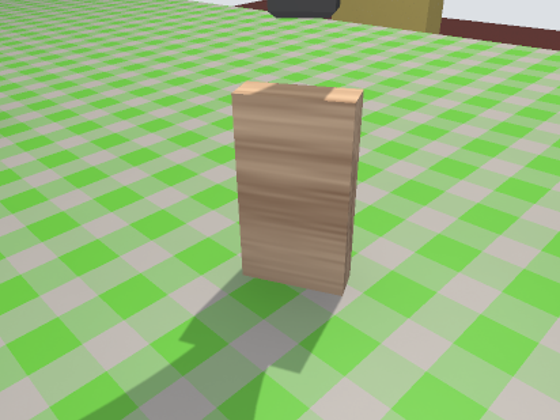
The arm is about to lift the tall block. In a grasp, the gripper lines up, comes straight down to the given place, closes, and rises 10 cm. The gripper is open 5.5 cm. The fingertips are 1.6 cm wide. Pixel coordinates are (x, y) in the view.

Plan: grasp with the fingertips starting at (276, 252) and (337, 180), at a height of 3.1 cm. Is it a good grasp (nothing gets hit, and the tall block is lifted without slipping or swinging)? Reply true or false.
true
